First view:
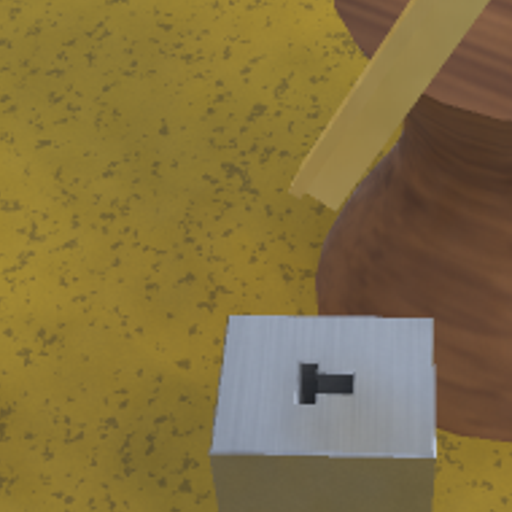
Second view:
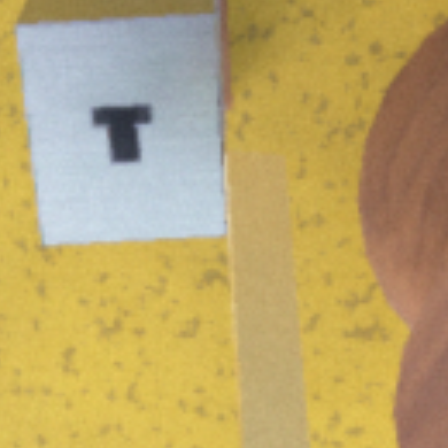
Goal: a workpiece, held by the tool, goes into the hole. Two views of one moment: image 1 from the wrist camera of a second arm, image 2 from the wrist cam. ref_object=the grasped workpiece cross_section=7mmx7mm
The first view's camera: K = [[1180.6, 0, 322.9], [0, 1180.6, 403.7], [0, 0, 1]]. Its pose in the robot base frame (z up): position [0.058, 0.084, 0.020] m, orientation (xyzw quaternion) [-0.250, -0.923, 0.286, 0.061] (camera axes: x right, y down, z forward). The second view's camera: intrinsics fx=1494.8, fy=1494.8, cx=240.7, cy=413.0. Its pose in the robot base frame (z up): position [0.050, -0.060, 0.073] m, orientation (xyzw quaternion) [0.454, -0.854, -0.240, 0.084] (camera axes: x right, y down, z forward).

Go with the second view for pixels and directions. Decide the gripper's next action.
Swing the workpiece's back end 4° left and 30° closer to the camera, pivoting on its tip. Turn it 13° counterclockwise, as seen from its back end. Shift the workpiece 15.9 mm left and 3.4 mm farther from the camera. Then slide it straight in.
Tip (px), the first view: (315, 192)
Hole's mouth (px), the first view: (325, 382)
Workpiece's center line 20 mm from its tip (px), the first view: (391, 83)
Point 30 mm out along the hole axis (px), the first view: (319, 220)
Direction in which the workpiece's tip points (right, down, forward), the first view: [-0.47, 0.55, 0.69]
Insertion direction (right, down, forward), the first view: [0.03, 0.63, 0.77]
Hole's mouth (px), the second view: (123, 135)
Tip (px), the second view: (249, 170)
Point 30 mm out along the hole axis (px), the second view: (110, 219)
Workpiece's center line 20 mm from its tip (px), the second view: (258, 307)
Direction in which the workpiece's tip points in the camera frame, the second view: [-0.05, -0.85, 0.52]
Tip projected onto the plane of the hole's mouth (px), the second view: (246, 117)
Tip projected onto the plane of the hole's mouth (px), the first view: (320, 298)
